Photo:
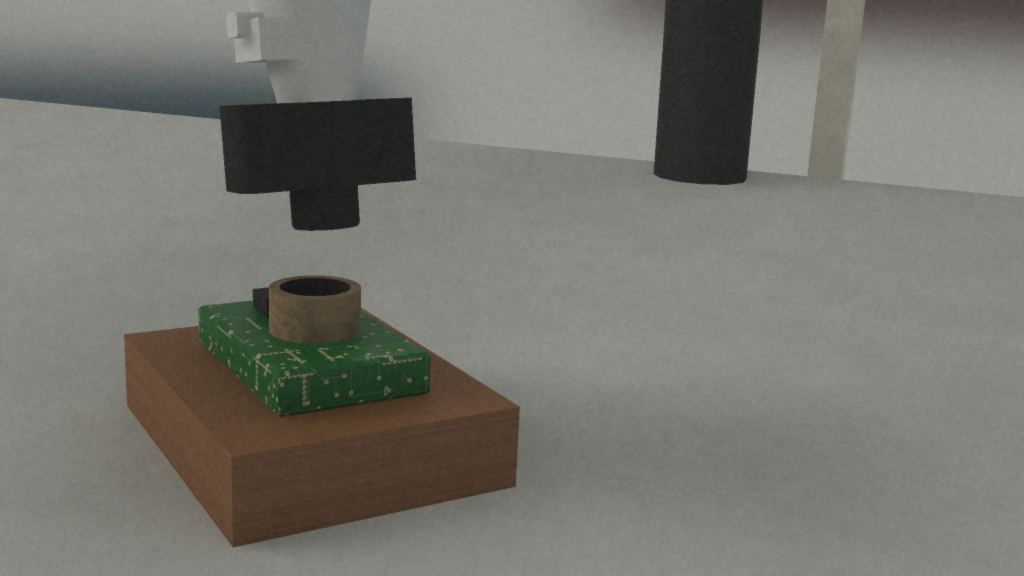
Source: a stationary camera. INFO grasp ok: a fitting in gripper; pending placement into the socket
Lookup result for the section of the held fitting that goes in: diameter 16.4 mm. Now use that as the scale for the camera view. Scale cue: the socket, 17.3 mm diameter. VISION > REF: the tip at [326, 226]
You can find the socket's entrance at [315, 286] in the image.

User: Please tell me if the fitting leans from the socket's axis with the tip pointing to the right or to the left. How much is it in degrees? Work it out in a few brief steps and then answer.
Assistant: Tip at [326, 226]
50 mm back along its center line: [311, 16]
If it were straight, that would be at [327, 15]
The difference has a component of 15.8 px to the left
At about 4.34 px/mm, that's 15.8 / 4.34 = 3.6 mm
Its top leans asin(3.6 / 50) = 4° that way, so its tip points to the right
Answer: 4° right
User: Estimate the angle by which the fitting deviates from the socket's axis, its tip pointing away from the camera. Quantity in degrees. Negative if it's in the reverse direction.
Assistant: -6
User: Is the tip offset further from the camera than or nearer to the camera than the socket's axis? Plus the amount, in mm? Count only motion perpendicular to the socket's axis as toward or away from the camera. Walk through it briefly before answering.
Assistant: Tip at [326, 226], socket at [315, 286]
Gap along the axis ≈ 14.9 mm
Pushed straight in, it lands at [325, 285]
Its miss has a component of 1.1 px further from the camera
Scale that way ≈ 1.06 px/mm
Offset = 1.1 / 1.06 = 1.0 mm
Answer: 1.0 mm further
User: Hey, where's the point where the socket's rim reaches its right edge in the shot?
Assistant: [350, 286]
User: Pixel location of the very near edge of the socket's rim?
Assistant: [315, 296]
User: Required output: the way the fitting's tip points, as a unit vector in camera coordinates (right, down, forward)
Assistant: [0.04, 0.98, 0.17]
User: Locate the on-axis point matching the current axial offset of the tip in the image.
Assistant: [315, 227]
